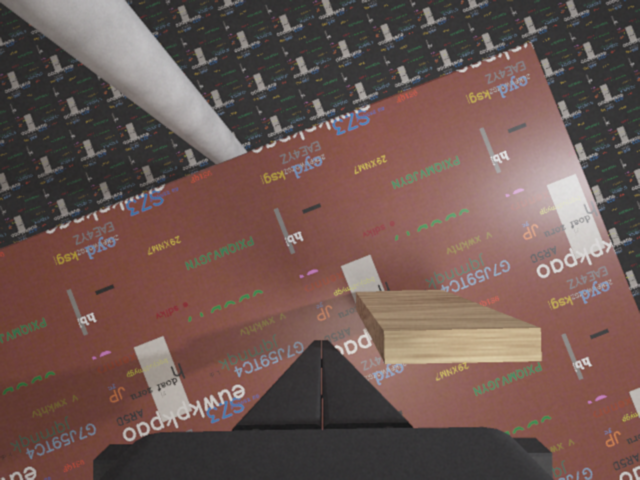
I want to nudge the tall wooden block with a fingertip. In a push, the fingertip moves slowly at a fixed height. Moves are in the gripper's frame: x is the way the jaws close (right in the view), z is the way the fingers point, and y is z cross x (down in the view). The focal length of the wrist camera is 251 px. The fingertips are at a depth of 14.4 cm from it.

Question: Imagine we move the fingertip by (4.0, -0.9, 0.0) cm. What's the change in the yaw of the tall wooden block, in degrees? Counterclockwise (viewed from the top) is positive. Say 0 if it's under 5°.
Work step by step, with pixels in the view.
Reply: The push goes from (321, 350) to (390, 333).
In the view, it goes mostly right.
The center of mass is at (422, 316). Projected to the push's height, it's at (430, 322).
The push's line passes through the center of mass.
Pushing right, through the center of mass, slides it with almost no turn.
Answer: 0

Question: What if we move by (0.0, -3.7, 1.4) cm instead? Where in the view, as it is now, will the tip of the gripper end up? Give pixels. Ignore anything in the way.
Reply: (320, 282)

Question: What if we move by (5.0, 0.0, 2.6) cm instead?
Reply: (394, 332)
